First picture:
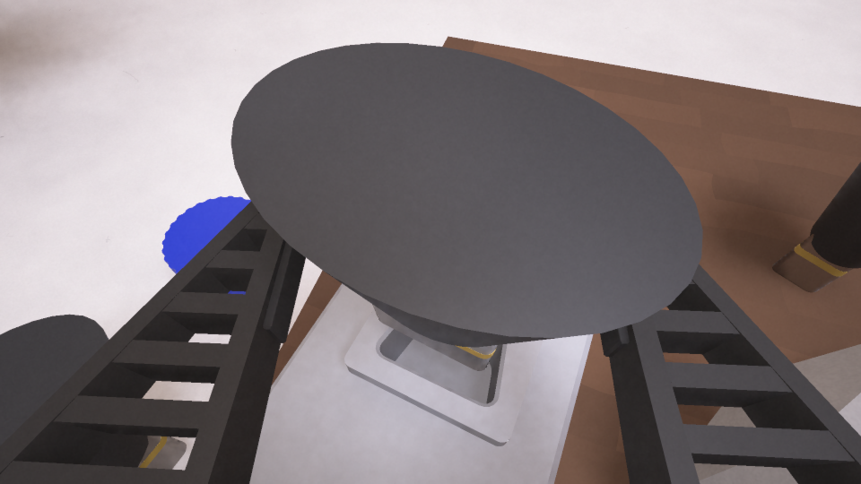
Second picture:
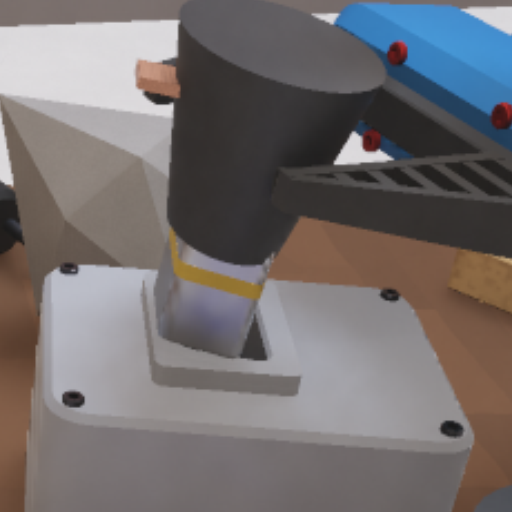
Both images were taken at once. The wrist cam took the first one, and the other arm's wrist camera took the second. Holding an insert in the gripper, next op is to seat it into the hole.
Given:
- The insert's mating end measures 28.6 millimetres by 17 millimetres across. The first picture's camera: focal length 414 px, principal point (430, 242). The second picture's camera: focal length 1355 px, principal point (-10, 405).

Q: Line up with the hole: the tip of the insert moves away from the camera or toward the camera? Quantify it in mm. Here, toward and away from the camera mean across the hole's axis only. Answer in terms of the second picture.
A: away, 4.6 mm

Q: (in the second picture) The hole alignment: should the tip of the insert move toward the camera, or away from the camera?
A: away

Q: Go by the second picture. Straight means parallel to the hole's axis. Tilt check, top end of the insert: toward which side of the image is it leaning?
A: Right

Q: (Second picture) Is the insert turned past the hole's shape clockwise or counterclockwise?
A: clockwise

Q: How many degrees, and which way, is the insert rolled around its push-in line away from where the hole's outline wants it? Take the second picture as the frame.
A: 1.7° clockwise.
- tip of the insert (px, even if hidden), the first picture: (443, 316)
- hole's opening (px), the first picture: (446, 345)
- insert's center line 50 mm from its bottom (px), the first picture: (446, 202)
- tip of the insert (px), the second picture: (194, 321)
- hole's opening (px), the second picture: (218, 321)
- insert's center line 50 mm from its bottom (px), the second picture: (266, 87)
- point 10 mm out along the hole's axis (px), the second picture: (226, 278)
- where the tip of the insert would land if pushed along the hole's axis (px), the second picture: (193, 327)
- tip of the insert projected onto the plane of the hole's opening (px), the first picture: (442, 319)
